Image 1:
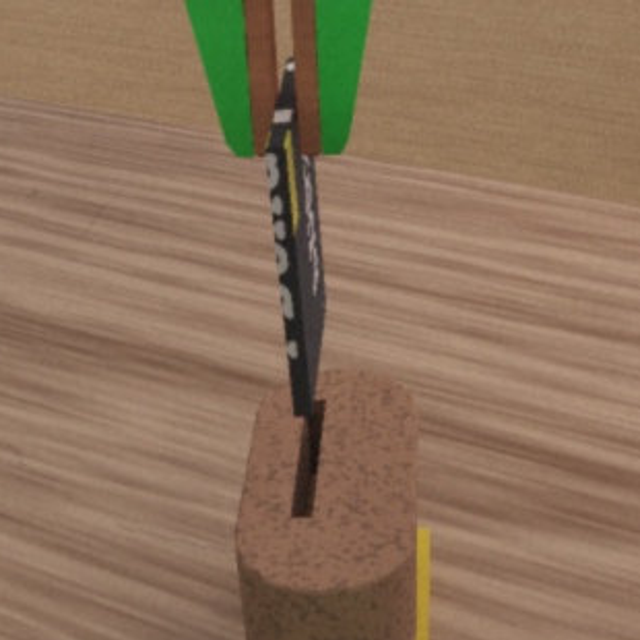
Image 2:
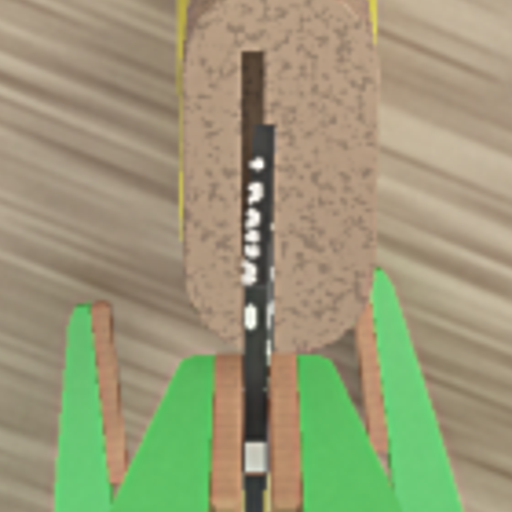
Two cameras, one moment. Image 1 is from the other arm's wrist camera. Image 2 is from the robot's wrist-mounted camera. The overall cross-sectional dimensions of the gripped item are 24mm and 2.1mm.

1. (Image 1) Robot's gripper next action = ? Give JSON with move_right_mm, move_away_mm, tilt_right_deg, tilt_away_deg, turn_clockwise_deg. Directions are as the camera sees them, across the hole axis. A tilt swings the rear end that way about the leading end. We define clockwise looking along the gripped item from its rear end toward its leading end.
{"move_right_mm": -1.0, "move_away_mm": 1.3, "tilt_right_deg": 2, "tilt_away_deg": 0, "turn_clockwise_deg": 0}
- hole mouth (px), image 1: (309, 455)
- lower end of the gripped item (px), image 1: (311, 359)
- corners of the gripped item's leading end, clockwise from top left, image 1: (310, 307), (326, 307), (312, 418), (294, 418)
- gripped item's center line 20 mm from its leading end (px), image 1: (296, 205)
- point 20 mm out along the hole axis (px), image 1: (300, 319)
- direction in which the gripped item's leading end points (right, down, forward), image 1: [0.10, 0.78, 0.62]
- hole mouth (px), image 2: (253, 156)
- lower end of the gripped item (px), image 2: (264, 232)
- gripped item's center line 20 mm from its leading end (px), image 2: (258, 337)
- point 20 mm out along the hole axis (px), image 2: (253, 244)
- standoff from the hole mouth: 15.2 mm
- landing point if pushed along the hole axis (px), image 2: (263, 166)
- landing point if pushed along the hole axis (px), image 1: (317, 461)
